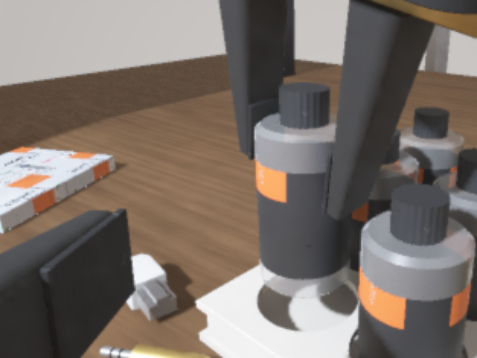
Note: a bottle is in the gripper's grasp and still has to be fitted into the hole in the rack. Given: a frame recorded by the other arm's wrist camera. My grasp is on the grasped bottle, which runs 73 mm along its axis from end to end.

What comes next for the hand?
It's lined up and straight, so slide it straight in.
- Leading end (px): [305, 273]
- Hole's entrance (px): [308, 296]
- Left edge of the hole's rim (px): [256, 297]
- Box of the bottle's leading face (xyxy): [266, 252, 344, 298]
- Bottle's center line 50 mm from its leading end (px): [304, 151]
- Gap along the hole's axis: 9.9 mm
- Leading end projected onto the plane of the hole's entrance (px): [305, 295]
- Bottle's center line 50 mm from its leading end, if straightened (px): [304, 151]
